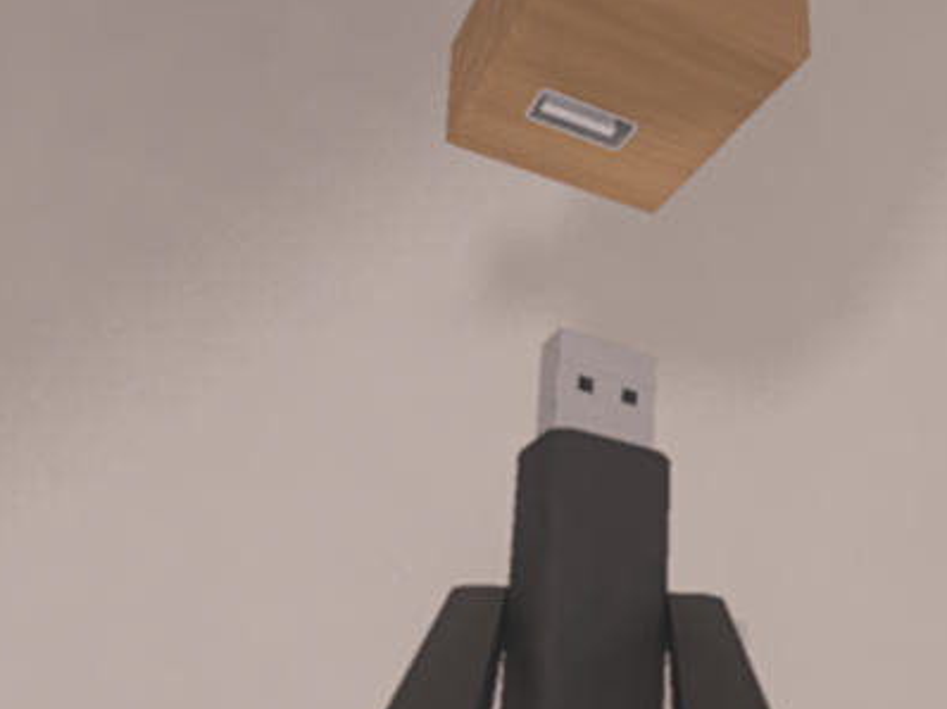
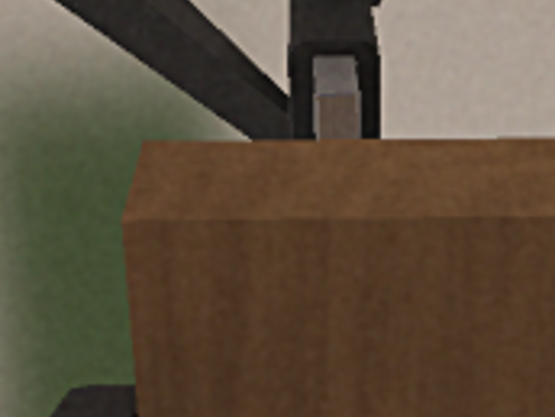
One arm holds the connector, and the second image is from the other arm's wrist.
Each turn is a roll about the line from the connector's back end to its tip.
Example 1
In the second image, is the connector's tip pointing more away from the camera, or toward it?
Toward
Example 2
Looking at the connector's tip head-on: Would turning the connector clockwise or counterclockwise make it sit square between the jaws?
Clockwise
